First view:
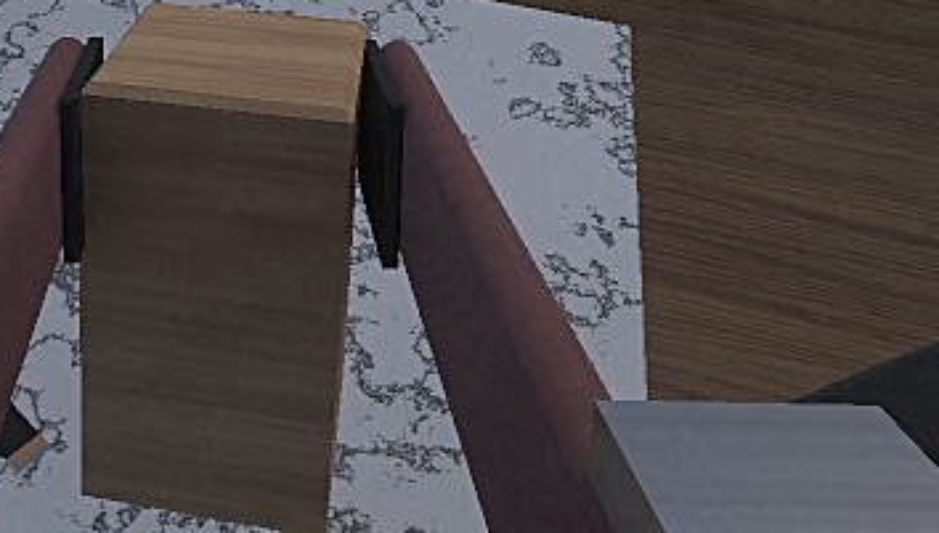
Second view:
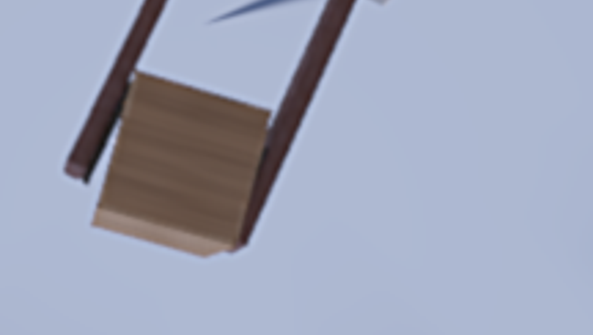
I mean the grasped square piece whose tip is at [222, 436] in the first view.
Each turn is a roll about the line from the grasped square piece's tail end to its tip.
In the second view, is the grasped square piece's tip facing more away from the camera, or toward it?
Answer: Toward

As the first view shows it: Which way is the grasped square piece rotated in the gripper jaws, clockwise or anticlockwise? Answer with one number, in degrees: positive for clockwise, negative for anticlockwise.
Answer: 10

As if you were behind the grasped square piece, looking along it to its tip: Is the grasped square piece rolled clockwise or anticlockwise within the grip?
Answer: Clockwise

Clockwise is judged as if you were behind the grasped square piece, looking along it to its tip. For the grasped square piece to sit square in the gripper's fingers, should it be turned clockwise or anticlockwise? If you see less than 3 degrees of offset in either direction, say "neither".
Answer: Anticlockwise
